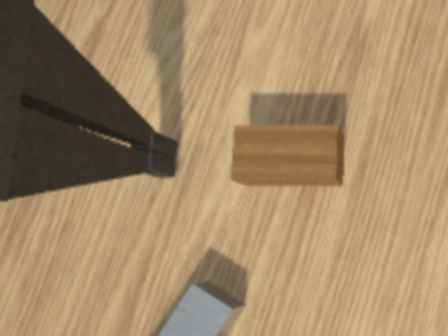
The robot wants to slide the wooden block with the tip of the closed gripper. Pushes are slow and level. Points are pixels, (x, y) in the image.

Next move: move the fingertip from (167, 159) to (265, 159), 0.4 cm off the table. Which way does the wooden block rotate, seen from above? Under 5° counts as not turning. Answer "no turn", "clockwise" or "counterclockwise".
no turn

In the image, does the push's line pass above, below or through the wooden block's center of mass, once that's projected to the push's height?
Through it
